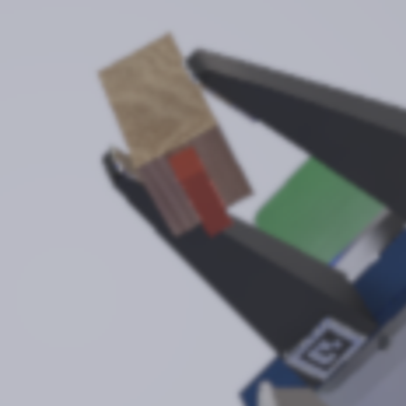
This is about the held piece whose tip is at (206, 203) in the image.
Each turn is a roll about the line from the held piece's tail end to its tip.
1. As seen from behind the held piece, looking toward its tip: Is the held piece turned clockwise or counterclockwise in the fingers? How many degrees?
Counterclockwise, 24°

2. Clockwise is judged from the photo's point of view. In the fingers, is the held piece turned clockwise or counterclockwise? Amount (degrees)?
Clockwise, 24°
